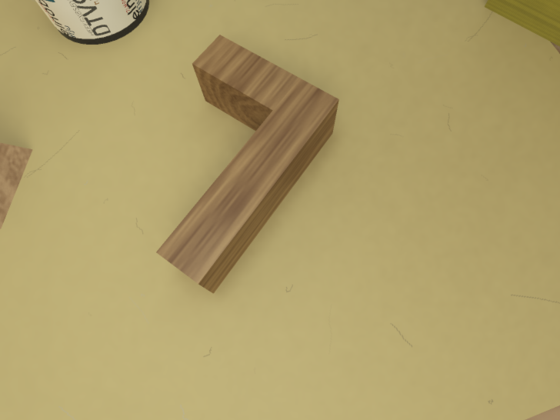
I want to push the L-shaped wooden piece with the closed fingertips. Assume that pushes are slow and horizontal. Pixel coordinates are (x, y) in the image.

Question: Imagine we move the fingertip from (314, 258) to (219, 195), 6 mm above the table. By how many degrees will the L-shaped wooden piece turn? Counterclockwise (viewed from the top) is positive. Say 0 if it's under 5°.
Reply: -35
